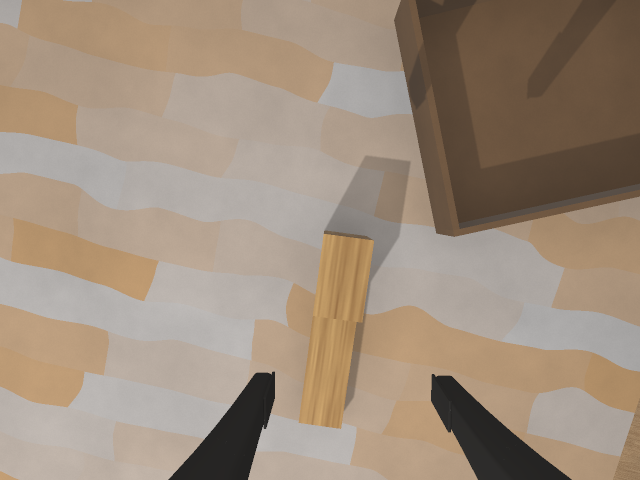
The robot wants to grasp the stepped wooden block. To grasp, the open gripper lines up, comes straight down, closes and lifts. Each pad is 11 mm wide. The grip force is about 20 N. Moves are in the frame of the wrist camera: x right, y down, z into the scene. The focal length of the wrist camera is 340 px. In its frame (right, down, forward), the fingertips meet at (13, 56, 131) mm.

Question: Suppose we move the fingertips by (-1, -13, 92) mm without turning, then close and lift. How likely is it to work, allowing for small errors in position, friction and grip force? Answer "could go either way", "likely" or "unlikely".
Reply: likely

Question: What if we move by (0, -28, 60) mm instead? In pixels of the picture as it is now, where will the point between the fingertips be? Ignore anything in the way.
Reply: (342, 289)

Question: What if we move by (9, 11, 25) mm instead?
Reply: (367, 387)

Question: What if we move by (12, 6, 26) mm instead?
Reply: (372, 374)
